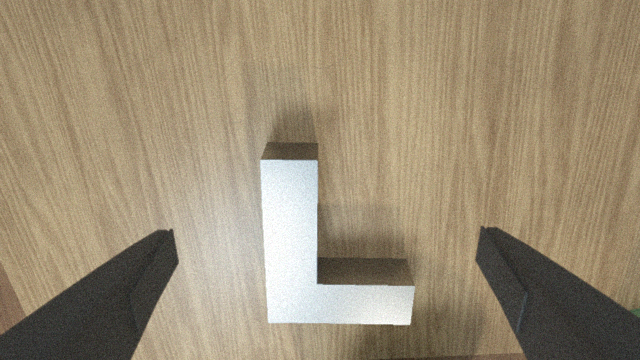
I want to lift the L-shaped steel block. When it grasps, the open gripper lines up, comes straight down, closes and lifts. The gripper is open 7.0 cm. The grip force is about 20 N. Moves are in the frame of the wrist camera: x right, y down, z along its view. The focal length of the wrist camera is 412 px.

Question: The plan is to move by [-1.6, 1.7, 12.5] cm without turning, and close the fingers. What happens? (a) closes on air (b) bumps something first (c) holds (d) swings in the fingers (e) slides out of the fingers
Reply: c

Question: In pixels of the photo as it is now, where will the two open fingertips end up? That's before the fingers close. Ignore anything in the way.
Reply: [227, 239] and [357, 238]

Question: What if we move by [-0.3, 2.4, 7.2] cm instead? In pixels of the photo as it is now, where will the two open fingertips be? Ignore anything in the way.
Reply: [230, 275] and [403, 274]
